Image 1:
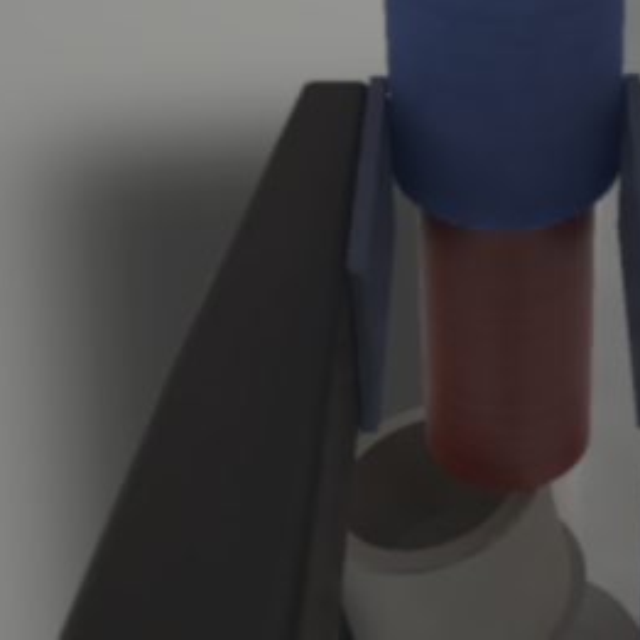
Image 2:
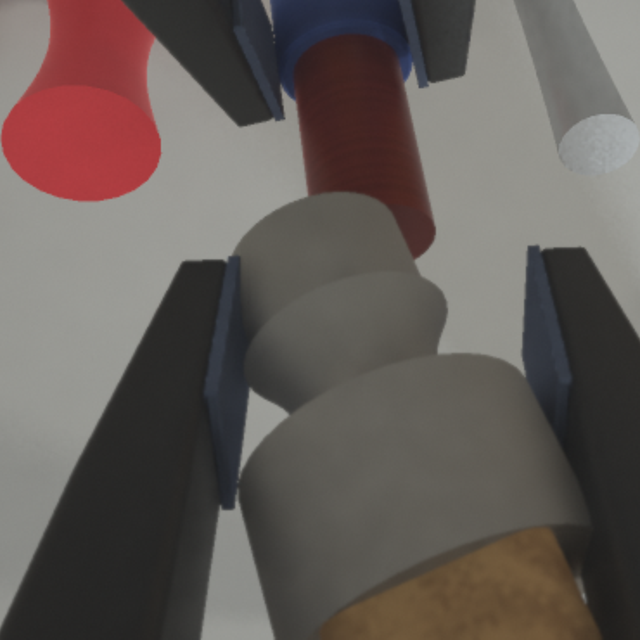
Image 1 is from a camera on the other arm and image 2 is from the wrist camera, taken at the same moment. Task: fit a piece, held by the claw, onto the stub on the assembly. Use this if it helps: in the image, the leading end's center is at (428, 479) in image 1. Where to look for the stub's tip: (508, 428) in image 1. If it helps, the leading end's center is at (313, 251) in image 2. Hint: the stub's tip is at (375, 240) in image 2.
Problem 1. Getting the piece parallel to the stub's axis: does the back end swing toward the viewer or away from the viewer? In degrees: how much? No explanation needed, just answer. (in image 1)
3.5° away
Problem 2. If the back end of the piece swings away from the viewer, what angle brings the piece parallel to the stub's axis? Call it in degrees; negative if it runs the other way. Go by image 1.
3.5
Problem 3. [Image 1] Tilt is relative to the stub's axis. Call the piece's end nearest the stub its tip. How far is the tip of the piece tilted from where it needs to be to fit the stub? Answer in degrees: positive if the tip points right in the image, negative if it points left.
-11.4°
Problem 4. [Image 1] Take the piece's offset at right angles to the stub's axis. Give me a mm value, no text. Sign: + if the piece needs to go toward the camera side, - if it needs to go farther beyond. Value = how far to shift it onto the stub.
-3.3
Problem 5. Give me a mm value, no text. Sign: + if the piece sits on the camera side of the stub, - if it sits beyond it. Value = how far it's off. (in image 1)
3.3
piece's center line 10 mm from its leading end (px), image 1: (455, 574)
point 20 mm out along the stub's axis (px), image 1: (509, 604)
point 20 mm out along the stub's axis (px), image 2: (404, 411)
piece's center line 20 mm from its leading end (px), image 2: (374, 412)
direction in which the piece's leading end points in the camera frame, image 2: [-0.34, -0.66, 0.67]
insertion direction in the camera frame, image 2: [-0.16, -0.76, 0.64]
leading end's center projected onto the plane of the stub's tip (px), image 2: (312, 236)
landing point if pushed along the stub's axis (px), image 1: (427, 461)
